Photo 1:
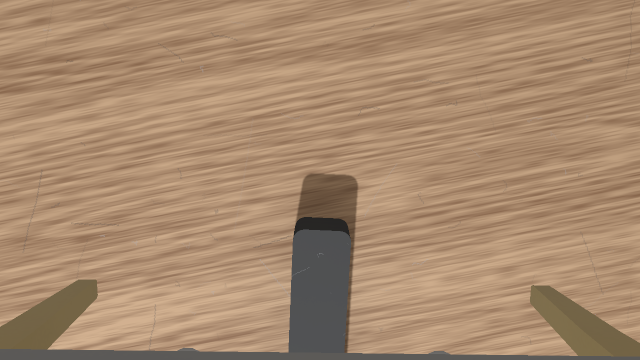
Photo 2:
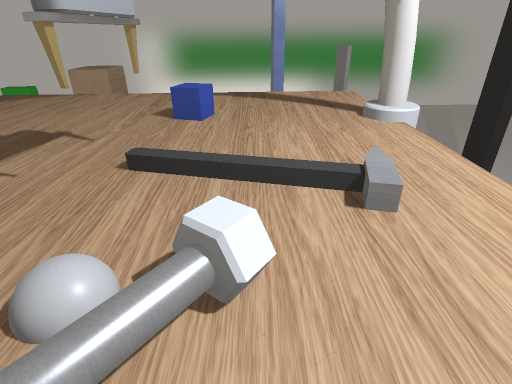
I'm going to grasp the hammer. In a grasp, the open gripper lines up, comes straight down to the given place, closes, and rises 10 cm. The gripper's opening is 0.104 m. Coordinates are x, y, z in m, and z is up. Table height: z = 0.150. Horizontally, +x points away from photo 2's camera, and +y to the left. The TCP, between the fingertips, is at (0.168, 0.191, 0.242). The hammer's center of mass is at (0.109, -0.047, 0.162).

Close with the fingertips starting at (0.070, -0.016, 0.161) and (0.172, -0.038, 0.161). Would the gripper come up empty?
No
